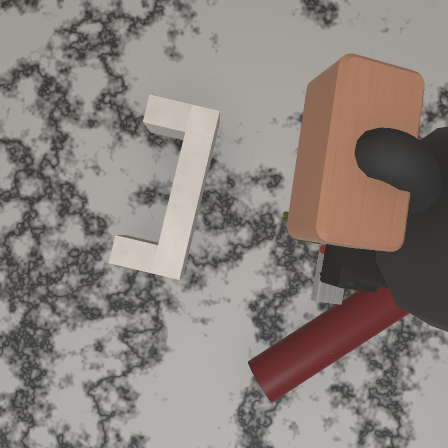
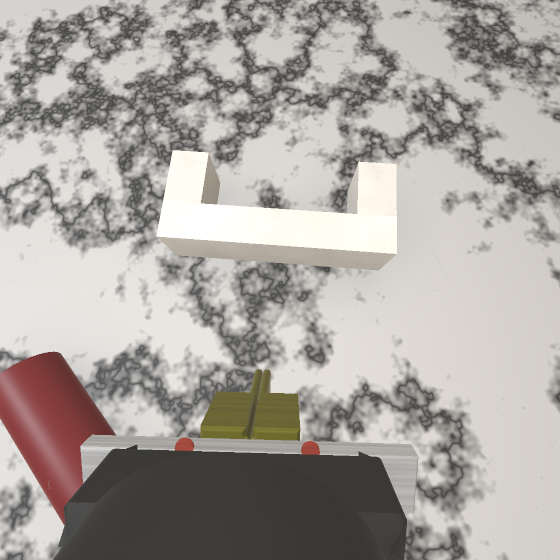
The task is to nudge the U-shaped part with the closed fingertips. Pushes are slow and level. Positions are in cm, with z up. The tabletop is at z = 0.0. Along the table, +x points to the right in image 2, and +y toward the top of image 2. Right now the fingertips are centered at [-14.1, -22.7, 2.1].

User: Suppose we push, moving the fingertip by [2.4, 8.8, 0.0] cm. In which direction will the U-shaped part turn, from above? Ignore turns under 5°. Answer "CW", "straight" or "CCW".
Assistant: CCW

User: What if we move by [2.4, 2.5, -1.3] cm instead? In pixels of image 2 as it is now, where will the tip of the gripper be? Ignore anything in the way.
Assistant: [313, 332]
